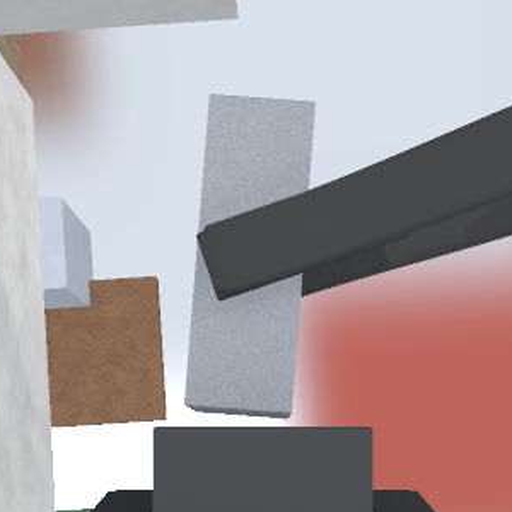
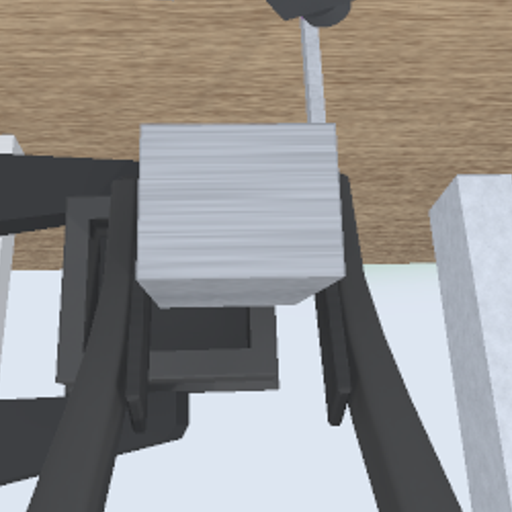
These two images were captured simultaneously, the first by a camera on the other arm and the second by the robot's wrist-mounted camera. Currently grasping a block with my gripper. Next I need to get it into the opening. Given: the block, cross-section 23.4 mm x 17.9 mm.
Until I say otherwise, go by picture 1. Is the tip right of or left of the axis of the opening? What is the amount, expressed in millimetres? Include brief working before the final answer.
Tip at x=240, y=412, opening at x=262, y=427
Gap along the axis ≈ 2.8 mm
Pushed straight in, it lands at x=240, y=428
Its miss has a component of 22.6 px left
Scale that way ≈ 5.81 px/mm
Offset = 22.6 / 5.81 = 3.9 mm
So: Left, 3.9 mm
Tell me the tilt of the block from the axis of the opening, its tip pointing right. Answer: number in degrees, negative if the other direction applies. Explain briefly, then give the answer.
Tip at x=240, y=412
50 mm back along its center line: x=261, y=136
If it were straight, that would be at x=240, y=134
The difference has a component of 21.5 px right
At about 5.56 px/mm, that's 21.5 / 5.56 = 3.9 mm
Its tail end leans asin(3.9 / 50) = 4° that way, so its tip points left
So: -4
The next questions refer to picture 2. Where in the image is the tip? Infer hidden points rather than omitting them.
x=227, y=254
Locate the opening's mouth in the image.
x=167, y=281
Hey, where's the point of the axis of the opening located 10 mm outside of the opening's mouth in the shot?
x=164, y=271
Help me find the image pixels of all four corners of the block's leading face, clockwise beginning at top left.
x=161, y=204, x=290, y=202, x=294, y=305, x=160, y=308
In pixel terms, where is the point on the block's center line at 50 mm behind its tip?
x=239, y=202
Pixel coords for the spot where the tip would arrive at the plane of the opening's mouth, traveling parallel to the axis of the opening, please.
x=226, y=257
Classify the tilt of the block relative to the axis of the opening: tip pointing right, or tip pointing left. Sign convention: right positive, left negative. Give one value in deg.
-1
